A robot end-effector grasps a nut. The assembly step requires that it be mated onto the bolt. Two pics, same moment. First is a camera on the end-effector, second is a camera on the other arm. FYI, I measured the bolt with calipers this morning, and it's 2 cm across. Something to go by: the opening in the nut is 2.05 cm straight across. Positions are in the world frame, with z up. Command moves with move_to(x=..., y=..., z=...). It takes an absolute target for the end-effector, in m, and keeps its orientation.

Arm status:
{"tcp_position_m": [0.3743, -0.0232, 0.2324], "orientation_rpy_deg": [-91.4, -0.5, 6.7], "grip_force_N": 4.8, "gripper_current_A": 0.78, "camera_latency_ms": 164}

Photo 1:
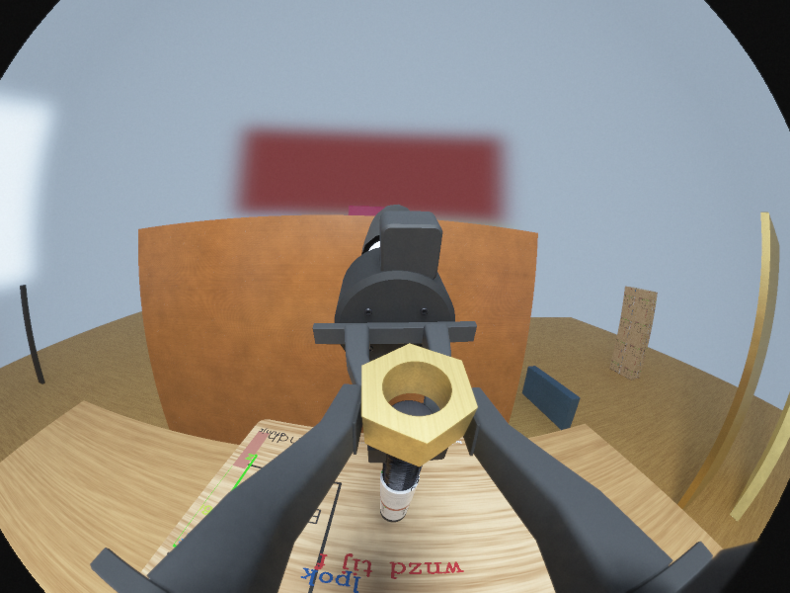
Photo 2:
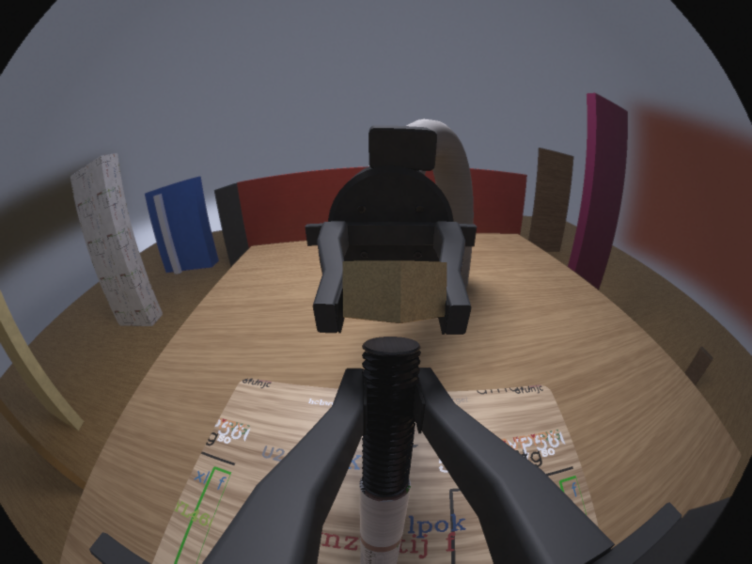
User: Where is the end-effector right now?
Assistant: [0.3743, -0.0232, 0.2324]
